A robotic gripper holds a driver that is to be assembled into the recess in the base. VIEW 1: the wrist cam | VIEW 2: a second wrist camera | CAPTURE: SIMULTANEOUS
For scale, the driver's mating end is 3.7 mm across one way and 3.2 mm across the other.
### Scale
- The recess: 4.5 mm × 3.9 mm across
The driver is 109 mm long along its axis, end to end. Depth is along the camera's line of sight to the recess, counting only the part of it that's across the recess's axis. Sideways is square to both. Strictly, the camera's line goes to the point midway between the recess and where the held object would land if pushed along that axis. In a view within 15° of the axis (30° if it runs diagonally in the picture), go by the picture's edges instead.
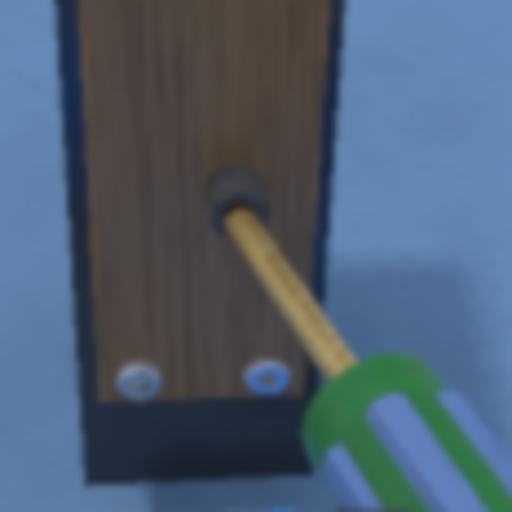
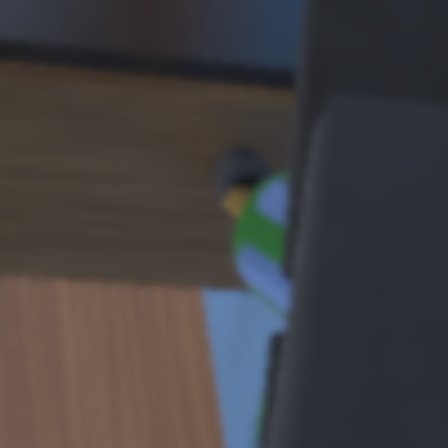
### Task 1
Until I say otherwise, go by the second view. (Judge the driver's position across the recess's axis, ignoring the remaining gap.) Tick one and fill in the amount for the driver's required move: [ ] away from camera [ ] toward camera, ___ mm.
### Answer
Away from camera, 1.2 mm

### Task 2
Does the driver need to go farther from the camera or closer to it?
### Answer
Farther from the camera, by 1.2 mm.

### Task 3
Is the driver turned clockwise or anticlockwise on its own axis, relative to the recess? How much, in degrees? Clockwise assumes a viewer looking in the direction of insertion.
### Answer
Hard to tell from this view: somewhere between 4° anticlockwise and 41° anticlockwise. A closer look or another angle would help.

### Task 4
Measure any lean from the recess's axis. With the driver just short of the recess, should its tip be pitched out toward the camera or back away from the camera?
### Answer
Out toward the camera

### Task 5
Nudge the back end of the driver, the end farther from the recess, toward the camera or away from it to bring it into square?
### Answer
Away from it

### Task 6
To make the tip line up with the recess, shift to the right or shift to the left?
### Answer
Right

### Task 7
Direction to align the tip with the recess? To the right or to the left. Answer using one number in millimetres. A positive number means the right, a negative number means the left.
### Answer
2.0
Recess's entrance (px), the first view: [238, 216]
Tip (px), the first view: [238, 221]
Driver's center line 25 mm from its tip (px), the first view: [319, 338]
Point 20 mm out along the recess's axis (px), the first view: [251, 326]
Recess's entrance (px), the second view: [247, 188]
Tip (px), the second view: [237, 200]
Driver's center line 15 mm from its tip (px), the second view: [260, 214]
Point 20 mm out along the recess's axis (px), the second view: [288, 252]
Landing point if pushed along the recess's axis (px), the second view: [230, 189]
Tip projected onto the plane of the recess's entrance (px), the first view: [236, 201]

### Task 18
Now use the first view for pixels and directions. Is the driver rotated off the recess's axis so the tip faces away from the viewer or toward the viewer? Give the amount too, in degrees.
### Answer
4° away
